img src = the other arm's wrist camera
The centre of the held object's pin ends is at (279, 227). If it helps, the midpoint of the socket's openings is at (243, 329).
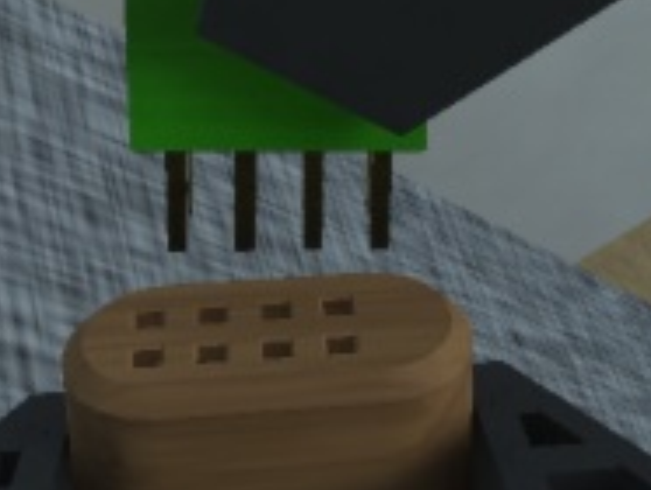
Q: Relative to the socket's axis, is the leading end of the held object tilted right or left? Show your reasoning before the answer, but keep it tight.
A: Leading end at (279, 227)
10 mm back along its center line: (279, 113)
If it were straight, that would be at (274, 113)
The difference has a component of 5.1 px right
At about 13.32 px/mm, that's 5.1 / 13.32 = 0.4 mm
Its rear end leans asin(0.4 / 10) = 2° that way, so its leading end points left
So: Left

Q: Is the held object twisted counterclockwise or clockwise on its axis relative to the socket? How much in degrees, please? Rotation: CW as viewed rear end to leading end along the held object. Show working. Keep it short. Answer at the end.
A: Across its leading end, its midline runs from (170, 228) to (386, 226)
Matched to the socket, that would run from (170, 230) to (386, 224)
So it's rolled about 2° clockwise
So: Clockwise, 2 degrees

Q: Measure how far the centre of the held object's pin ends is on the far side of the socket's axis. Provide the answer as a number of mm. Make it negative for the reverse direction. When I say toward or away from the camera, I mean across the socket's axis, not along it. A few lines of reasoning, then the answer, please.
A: Leading end at (279, 227), socket at (243, 329)
Gap along the axis ≈ 9.3 mm
Pushed straight in, it lands at (283, 326)
Its miss has a component of 0.5 px away from the camera
Scale that way ≈ 7.49 px/mm
Offset = 0.5 / 7.49 = 0.1 mm
So: 0.1
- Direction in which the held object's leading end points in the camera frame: [-0.04, 0.92, 0.39]
